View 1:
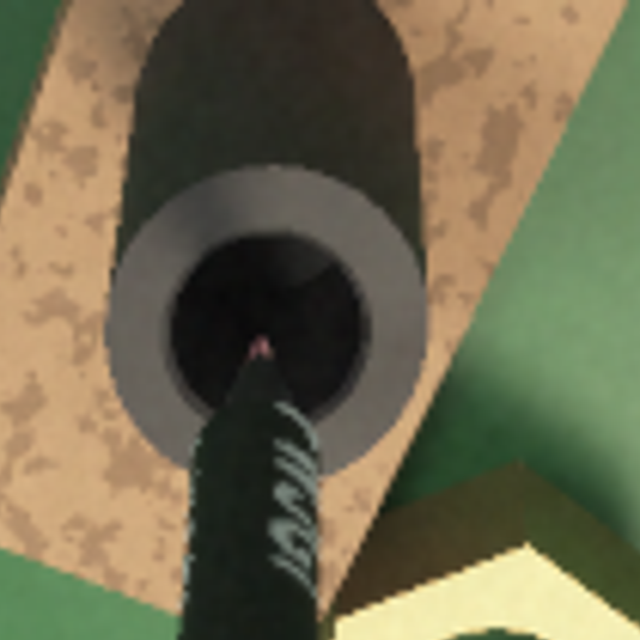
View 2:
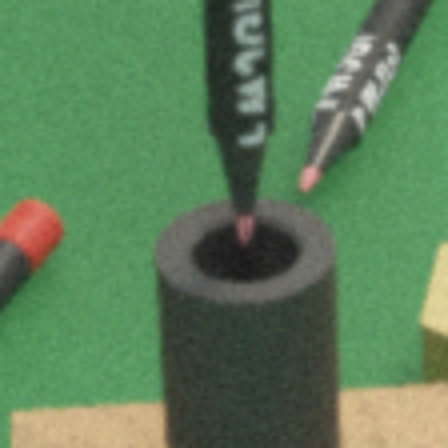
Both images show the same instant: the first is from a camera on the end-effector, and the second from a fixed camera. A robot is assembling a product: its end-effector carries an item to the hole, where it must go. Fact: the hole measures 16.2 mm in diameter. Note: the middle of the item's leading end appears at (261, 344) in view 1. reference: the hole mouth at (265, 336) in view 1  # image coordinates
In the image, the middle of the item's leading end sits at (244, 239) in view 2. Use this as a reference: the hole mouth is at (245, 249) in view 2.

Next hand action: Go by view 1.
It's lined up and straight, so guide it straight in.
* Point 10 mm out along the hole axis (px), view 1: (263, 389)
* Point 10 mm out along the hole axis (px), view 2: (243, 194)
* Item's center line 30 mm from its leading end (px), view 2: (239, 72)
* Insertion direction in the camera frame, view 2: [0.00, 0.83, 0.56]
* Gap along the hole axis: 2 mm
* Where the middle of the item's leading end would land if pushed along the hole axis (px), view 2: (245, 250)
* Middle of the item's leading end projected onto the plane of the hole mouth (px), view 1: (261, 334)
